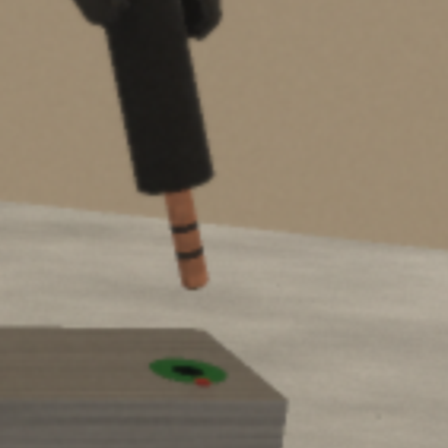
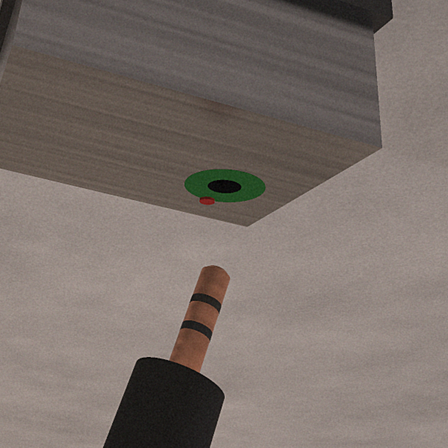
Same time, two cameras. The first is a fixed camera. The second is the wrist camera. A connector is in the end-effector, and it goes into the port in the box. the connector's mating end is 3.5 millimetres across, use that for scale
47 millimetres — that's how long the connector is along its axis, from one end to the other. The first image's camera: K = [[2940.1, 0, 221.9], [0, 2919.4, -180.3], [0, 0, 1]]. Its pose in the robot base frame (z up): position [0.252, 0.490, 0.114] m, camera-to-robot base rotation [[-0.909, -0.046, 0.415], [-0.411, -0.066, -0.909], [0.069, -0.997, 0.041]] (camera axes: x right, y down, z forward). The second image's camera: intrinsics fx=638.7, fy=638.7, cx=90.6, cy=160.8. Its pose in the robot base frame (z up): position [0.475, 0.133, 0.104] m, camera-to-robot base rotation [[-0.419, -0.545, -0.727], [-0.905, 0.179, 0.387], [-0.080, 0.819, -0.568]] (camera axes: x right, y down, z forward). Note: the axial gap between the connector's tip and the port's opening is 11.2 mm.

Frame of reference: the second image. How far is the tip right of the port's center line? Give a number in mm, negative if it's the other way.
-0.4
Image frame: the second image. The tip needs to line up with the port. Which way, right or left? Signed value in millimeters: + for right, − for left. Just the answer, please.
0.4
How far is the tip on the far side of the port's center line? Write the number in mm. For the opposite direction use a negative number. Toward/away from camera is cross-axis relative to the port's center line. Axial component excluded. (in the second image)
-0.2
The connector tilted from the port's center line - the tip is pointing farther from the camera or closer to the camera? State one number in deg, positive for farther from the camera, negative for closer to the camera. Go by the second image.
12
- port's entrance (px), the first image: (188, 371)
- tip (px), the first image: (196, 286)
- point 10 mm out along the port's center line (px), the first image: (198, 295)
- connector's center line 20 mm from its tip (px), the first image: (166, 136)
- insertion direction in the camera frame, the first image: [-0.13, 0.99, 0.11]
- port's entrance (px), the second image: (224, 186)
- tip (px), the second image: (216, 271)
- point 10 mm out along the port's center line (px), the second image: (221, 262)
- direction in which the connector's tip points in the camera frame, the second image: [0.39, -0.75, 0.53]
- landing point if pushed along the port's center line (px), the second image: (220, 185)
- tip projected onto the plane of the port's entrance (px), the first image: (184, 371)
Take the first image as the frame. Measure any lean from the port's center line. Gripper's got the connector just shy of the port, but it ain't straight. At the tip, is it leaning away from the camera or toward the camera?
Away
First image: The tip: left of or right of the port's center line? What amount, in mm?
0.5 mm left
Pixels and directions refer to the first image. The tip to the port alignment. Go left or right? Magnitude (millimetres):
0.5 mm right
